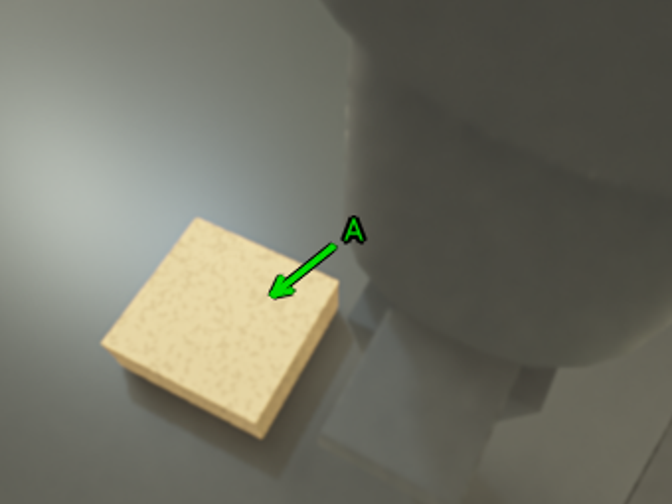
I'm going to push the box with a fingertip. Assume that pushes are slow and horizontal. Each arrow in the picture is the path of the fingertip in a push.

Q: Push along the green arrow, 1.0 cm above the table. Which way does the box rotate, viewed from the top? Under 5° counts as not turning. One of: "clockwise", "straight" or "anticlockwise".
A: straight
